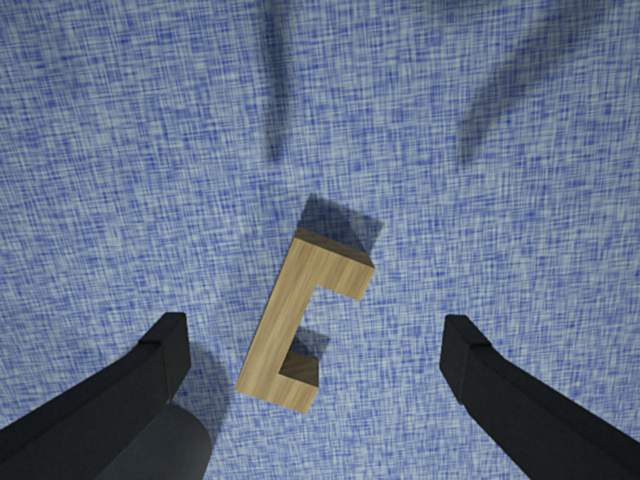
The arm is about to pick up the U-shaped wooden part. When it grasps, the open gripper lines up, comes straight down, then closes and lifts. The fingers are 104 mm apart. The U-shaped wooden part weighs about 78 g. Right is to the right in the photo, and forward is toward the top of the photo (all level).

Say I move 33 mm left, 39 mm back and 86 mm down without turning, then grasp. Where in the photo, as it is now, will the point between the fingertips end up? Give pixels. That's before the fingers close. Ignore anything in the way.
(268, 322)

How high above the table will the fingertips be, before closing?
17 mm

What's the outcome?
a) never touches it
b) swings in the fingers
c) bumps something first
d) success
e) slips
d
